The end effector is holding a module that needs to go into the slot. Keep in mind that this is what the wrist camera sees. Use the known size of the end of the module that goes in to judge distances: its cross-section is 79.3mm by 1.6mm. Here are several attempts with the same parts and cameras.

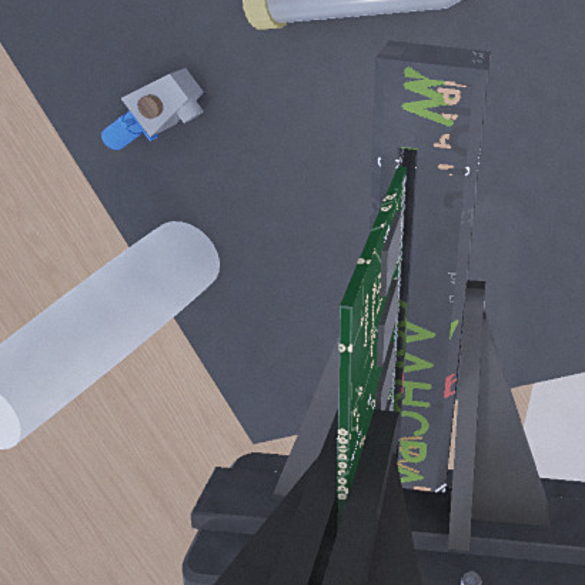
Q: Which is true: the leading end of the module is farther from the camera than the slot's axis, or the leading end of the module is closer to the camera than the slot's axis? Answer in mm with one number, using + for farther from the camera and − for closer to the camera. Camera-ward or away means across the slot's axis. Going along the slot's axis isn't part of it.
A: 0
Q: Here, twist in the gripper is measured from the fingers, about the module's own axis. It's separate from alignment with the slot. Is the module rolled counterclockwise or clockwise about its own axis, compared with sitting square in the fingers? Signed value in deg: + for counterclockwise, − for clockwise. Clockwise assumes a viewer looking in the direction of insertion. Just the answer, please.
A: 0
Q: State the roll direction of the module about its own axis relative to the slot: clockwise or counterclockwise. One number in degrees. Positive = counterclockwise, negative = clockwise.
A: 0
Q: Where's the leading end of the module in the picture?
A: (393, 339)
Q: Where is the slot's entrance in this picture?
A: (397, 322)
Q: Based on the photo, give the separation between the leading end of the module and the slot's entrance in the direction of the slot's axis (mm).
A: 6 mm

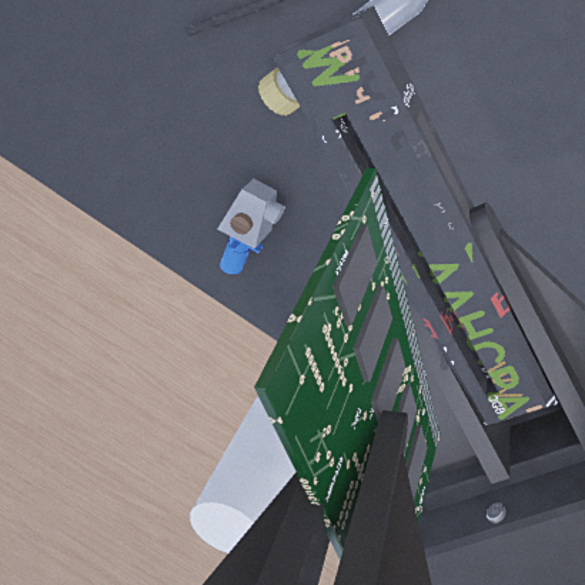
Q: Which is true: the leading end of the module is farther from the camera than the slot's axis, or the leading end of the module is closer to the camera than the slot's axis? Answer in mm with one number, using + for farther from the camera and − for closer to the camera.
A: -1
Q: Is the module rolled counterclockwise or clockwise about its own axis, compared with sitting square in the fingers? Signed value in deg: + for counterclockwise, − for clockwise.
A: 10
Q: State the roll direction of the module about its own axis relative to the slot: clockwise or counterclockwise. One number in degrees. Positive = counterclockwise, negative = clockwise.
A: -20
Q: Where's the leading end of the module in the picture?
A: (409, 322)
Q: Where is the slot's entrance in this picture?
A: (422, 268)
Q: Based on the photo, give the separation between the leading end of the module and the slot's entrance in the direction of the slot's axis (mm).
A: 20 mm

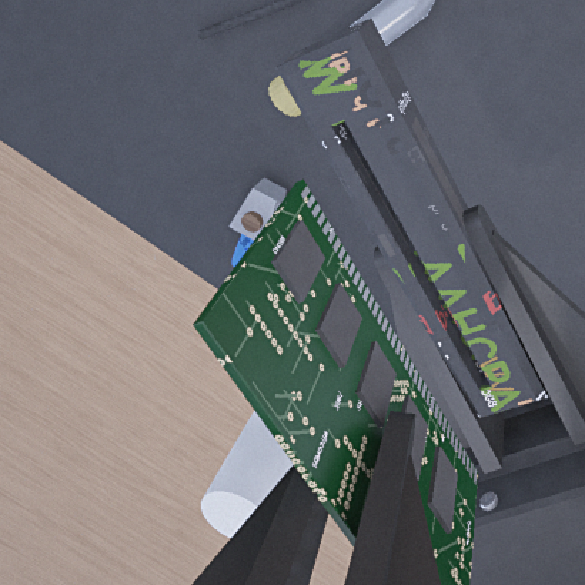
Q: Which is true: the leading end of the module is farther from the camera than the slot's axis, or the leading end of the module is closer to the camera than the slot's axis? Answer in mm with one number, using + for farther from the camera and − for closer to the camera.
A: 0
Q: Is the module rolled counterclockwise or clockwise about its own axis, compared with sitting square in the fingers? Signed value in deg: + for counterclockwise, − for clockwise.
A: 30
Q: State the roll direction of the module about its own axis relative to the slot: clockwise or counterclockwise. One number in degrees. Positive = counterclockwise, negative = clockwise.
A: 0
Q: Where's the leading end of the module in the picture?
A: (395, 340)
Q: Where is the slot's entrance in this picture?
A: (417, 267)
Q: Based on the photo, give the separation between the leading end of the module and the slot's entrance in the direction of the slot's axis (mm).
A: 27 mm

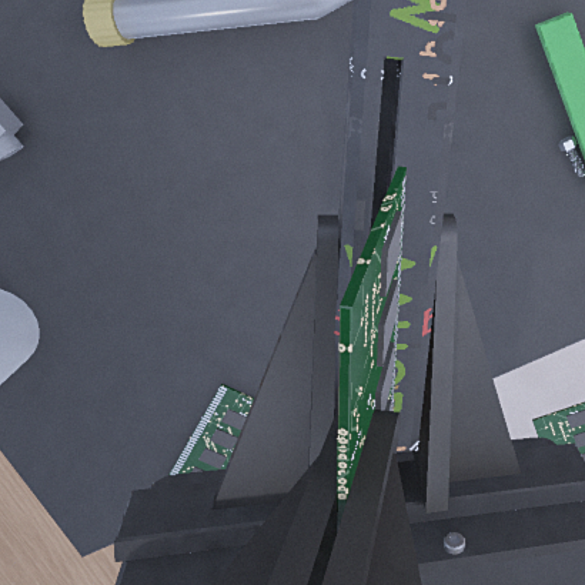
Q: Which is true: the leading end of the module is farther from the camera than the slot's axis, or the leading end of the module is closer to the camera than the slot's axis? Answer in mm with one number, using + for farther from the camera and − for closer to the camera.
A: 17
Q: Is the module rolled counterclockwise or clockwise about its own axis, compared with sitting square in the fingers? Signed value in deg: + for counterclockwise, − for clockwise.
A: 0
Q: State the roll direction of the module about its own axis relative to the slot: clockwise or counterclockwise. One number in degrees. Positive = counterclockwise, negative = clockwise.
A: 2
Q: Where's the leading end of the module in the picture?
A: (393, 339)
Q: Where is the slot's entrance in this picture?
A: (376, 253)
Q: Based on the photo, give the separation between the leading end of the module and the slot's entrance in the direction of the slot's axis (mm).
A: 6 mm

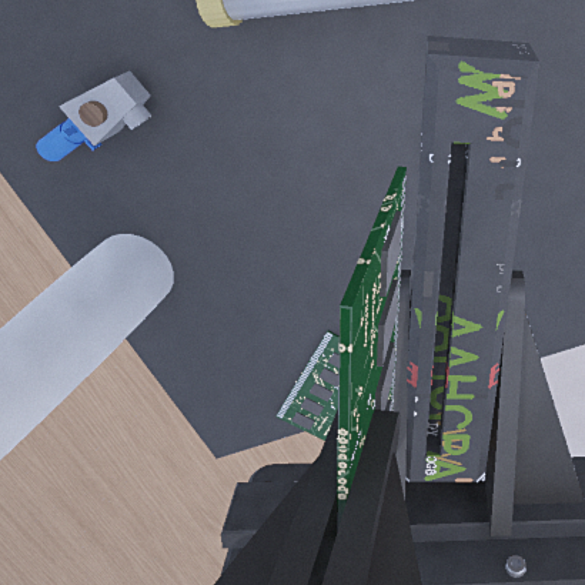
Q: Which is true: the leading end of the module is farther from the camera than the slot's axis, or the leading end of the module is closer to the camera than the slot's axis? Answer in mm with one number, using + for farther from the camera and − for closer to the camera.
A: 1
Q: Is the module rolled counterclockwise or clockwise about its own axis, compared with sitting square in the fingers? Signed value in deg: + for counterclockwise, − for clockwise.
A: 0
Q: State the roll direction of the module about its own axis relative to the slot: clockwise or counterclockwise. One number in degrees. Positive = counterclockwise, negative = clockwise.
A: 0
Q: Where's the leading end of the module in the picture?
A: (393, 339)
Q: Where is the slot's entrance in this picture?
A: (444, 317)
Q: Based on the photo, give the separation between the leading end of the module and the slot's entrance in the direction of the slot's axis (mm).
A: 5 mm

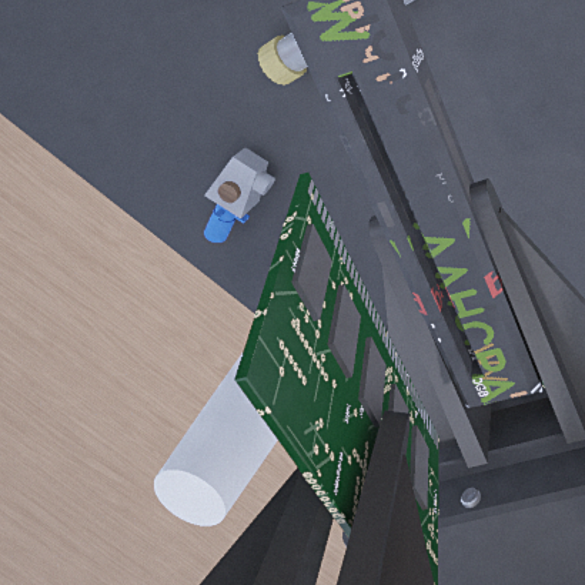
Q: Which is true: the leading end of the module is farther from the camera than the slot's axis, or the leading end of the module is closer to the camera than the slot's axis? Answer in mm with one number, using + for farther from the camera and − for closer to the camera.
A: 10
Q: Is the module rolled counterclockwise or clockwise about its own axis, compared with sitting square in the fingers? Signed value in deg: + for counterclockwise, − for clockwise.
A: 19
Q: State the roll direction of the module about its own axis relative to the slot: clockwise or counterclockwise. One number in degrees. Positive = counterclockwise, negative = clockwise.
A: -5
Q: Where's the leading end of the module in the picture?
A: (380, 325)
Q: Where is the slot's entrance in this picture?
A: (416, 240)
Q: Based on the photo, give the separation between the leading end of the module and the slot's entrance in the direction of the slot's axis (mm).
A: 19 mm

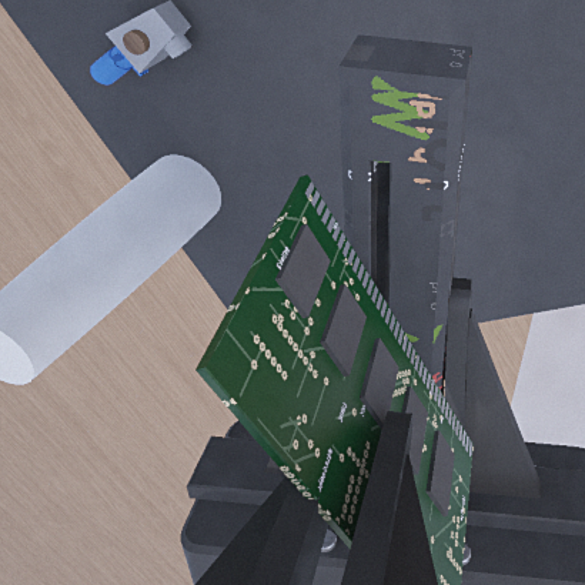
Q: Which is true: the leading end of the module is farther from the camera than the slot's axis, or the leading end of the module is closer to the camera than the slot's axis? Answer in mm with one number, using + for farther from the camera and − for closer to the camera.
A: -2
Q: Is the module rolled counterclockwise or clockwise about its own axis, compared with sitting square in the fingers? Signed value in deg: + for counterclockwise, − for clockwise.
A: 26
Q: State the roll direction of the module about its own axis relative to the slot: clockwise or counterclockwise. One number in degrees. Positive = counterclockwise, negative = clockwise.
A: 26
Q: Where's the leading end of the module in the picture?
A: (398, 327)
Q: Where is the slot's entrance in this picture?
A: (378, 327)
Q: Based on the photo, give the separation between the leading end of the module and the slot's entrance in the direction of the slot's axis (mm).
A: 1 mm

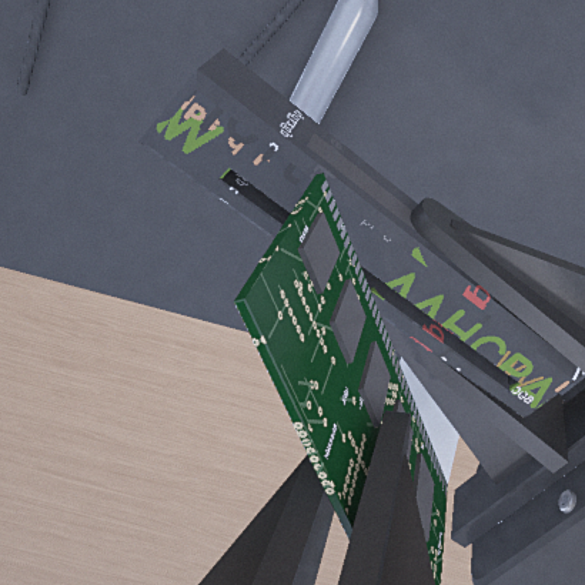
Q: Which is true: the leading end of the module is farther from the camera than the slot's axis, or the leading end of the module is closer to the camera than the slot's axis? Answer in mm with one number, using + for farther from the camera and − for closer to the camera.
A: 5
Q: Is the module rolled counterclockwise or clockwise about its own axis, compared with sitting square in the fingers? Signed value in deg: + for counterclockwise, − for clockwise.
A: 22
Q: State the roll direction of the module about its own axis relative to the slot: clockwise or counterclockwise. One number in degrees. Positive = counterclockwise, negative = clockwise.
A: -30
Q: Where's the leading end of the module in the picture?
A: (388, 343)
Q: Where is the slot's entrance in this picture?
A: (381, 290)
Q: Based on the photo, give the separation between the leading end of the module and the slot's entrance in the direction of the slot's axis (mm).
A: 10 mm
